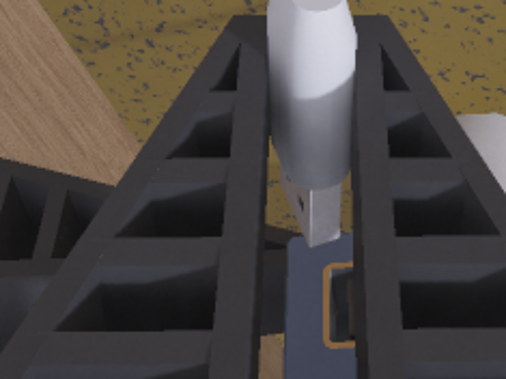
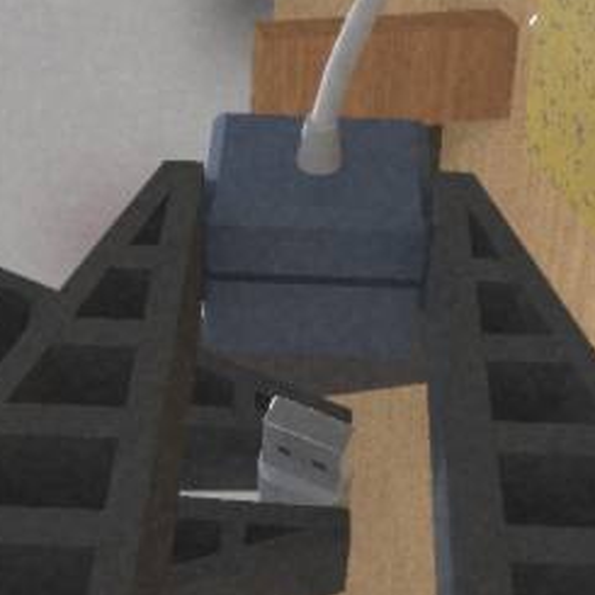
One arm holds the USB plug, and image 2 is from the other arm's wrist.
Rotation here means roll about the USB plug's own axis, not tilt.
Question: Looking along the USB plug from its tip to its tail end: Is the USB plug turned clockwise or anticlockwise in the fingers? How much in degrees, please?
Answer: 21° clockwise
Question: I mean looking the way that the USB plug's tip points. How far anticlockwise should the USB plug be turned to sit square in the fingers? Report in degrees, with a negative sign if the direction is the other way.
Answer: -21
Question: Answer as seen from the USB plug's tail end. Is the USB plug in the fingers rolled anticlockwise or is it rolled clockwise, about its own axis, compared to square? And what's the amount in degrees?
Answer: 21° anticlockwise
